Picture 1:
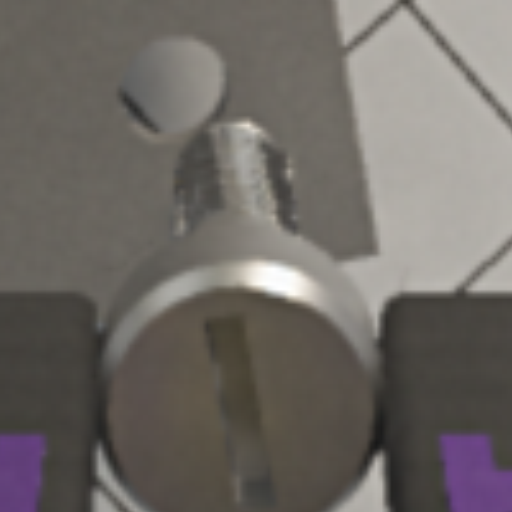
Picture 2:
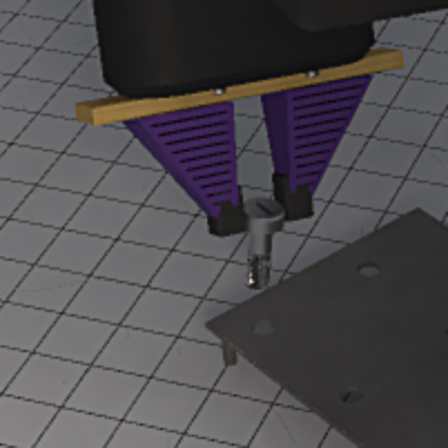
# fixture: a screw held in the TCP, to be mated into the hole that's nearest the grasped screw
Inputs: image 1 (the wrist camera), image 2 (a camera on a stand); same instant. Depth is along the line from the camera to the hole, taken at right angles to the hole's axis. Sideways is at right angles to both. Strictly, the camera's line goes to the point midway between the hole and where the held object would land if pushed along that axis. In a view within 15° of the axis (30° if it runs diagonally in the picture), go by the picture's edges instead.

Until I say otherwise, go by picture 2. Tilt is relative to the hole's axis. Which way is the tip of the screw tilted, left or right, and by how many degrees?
Left, 8 degrees
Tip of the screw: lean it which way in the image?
Right
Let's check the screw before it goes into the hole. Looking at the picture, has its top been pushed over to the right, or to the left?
Right
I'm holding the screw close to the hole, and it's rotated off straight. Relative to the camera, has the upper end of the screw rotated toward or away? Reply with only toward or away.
away
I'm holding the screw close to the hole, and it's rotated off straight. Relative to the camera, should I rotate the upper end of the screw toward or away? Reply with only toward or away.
toward
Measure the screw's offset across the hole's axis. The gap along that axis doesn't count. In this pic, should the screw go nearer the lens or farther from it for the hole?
Farther
